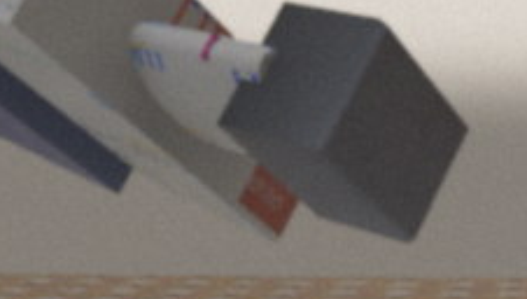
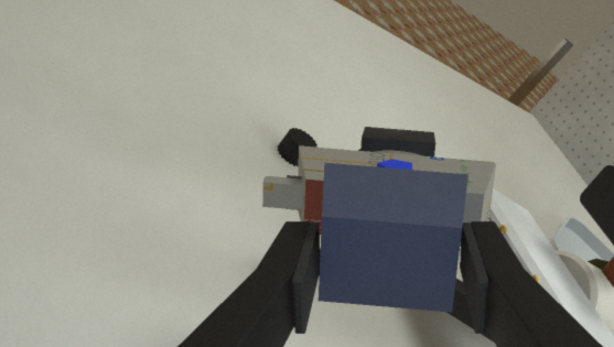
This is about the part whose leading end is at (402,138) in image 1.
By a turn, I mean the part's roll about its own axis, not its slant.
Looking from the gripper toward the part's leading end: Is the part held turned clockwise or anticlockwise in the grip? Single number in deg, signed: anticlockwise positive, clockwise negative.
-4

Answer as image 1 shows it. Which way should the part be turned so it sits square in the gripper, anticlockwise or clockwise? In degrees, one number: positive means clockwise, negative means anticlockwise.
4
